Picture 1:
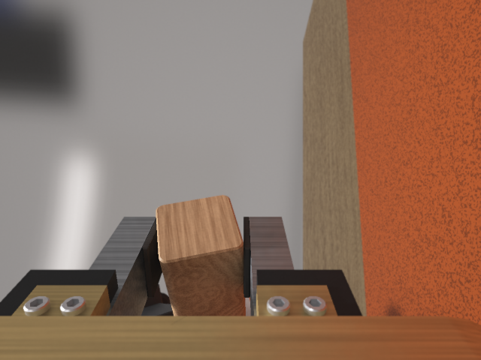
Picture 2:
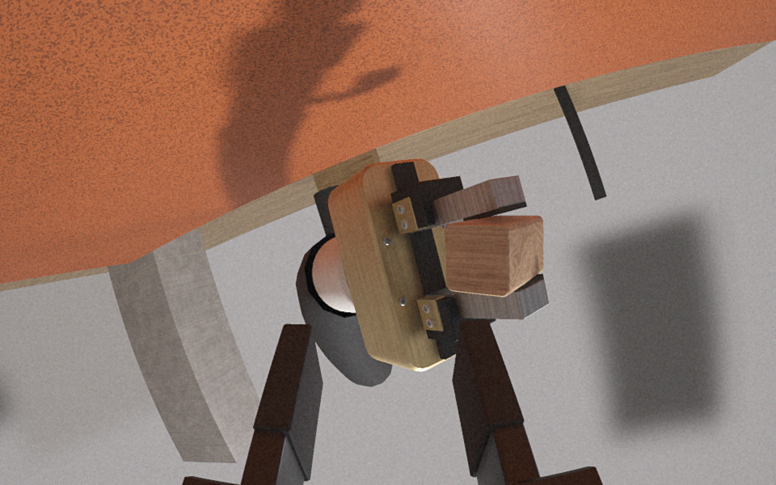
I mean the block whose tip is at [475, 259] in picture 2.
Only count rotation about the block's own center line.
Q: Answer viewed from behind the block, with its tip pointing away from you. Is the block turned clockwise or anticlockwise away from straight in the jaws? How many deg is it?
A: 13 degrees anticlockwise

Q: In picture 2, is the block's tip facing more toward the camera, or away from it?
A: Toward
